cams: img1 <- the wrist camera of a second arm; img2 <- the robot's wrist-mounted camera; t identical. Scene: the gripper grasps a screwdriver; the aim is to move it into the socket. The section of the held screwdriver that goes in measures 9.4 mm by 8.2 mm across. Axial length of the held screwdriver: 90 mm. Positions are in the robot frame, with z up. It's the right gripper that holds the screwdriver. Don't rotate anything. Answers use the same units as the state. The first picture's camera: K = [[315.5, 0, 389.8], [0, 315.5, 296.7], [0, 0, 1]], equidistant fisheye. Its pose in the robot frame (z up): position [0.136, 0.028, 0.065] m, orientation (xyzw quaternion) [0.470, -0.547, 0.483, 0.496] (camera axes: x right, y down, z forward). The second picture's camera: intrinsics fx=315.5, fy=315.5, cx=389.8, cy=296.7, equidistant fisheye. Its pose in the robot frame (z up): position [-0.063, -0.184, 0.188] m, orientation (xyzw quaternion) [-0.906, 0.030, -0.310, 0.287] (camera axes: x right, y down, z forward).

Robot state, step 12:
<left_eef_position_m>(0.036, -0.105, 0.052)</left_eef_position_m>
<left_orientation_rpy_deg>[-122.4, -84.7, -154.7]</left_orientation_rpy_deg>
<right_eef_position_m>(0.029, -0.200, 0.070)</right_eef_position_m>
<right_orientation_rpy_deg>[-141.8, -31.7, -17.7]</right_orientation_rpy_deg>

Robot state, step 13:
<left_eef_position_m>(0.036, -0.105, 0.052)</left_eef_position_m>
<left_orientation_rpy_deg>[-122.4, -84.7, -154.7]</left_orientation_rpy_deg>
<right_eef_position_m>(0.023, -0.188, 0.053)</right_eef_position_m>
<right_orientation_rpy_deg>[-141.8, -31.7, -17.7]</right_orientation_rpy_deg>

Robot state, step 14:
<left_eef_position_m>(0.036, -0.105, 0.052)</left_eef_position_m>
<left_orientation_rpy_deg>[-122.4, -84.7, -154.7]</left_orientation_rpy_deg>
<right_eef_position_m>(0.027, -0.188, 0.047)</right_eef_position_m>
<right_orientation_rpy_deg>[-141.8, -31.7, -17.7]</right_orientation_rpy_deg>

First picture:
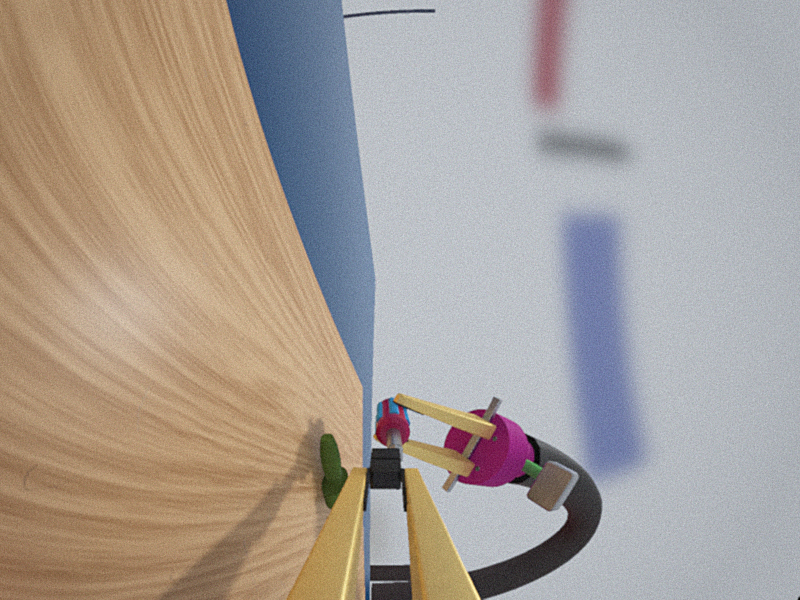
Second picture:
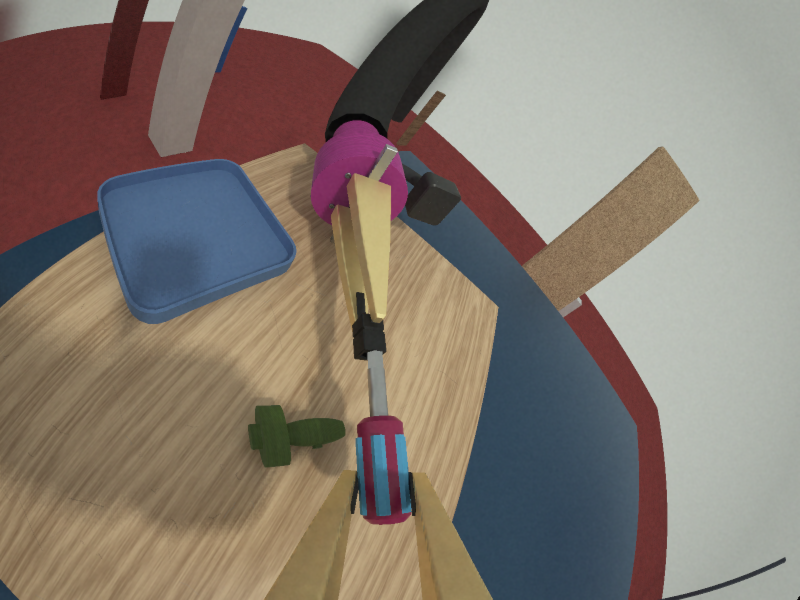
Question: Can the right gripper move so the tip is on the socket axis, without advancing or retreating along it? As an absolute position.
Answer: (0.027, -0.188, 0.041)
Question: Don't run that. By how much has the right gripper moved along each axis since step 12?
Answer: (-0.002, 0.012, -0.023)
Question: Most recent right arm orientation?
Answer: [-141.8, -31.7, -17.7]
